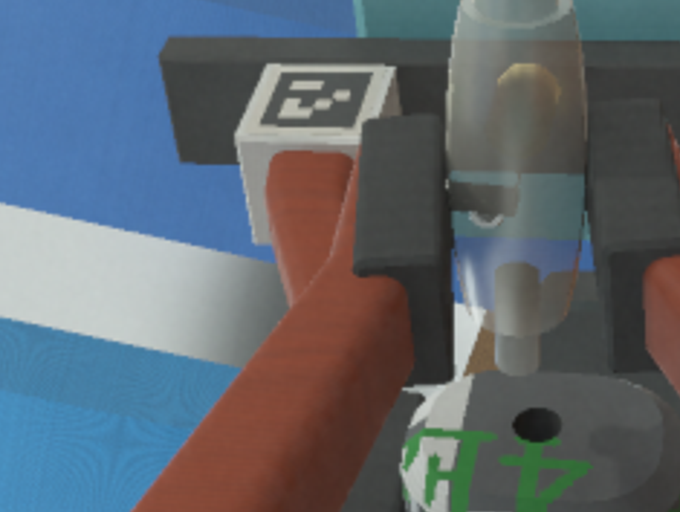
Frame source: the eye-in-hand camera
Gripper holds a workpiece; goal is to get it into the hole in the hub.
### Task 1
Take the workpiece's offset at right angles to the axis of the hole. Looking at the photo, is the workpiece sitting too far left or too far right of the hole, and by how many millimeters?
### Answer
Too far left, 1.3 mm

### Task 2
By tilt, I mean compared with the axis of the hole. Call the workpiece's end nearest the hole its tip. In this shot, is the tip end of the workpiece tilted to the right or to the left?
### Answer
It's tilted to the left.

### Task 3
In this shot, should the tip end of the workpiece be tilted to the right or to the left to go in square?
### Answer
It should be tilted to the right.

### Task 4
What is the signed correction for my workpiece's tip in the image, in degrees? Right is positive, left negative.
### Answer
4°

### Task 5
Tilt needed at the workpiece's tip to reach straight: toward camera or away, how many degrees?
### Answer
Away, 2°
